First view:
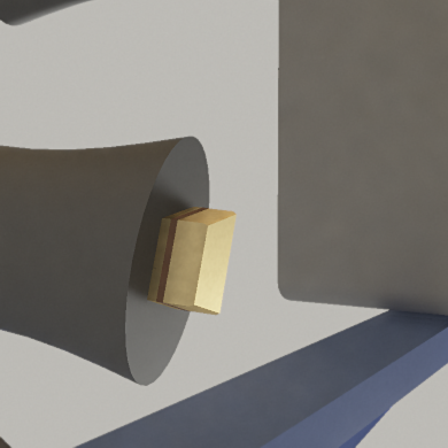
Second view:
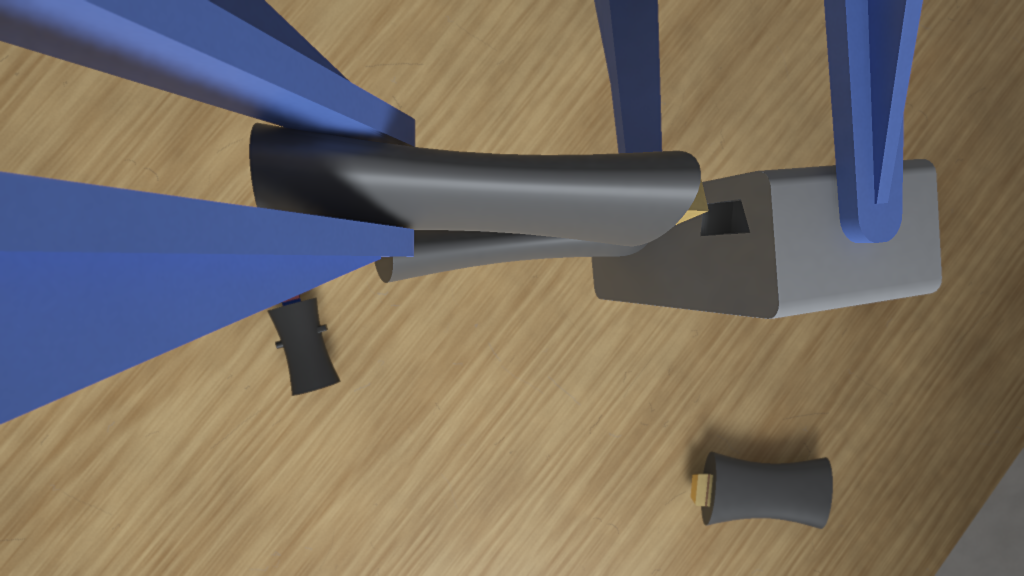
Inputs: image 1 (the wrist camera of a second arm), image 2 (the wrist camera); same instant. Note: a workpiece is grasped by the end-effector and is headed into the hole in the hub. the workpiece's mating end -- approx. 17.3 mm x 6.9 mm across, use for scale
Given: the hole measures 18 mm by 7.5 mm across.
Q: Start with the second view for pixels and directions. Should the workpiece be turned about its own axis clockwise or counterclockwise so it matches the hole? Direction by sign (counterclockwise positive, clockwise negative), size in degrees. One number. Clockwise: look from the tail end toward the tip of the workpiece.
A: -9
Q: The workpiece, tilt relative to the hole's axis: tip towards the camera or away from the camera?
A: Towards
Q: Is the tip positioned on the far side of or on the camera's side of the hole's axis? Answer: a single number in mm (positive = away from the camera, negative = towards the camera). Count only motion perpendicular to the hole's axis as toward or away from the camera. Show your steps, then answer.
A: The second view: tip at (686, 203), hole at (722, 218)
The first view: tip at (215, 264), hole at (316, 192)
Let g be the gap along the axis, d the offset away from the second view's camera, and s the offset downward in the second view
s ≈ -3.7 mm
In the second view it looks 6.7 mm out along the axis: 0.8 g + 0.59 d + 0.01 s = 6.7
In the first view it looks 12.3 mm across the axis (down is positive): -0.99 d - 0.13 s = 12.3
Solving: g = 17.2 mm, d = -11.9 mm
Answer: -11.9
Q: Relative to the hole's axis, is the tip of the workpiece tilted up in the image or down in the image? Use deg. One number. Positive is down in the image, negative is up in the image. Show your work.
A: Tip at (686, 203)
50 mm back along its center line: (435, 192)
If it were straight, that would be at (440, 225)
The difference has a component of 34.6 px up in the image
At about 5.66 px/mm, that's 34.6 / 5.66 = 6.1 mm
Its tail end leans asin(6.1 / 50) = 7° that way, so its tip points down in the image
Answer: +7
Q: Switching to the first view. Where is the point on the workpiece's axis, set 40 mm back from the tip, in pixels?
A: (13, 236)
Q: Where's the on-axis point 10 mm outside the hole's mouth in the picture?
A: (266, 190)
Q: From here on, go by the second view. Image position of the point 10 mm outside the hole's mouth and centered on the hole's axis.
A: (684, 222)
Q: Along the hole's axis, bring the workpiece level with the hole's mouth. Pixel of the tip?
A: (757, 197)
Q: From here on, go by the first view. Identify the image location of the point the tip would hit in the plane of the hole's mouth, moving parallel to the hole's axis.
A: (301, 270)
